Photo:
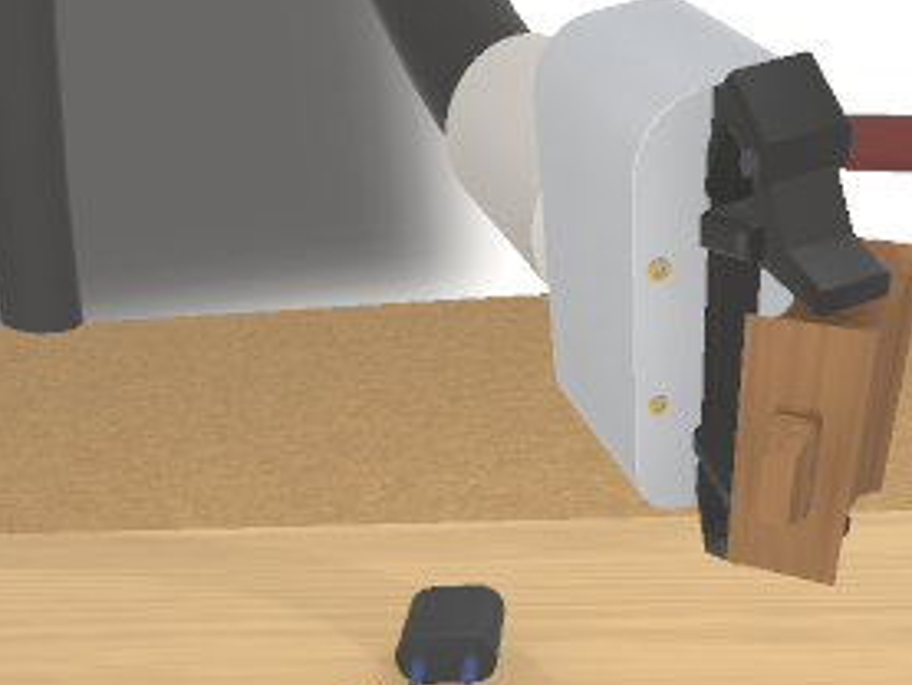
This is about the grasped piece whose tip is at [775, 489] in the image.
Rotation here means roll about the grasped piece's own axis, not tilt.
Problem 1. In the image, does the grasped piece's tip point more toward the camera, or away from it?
Toward
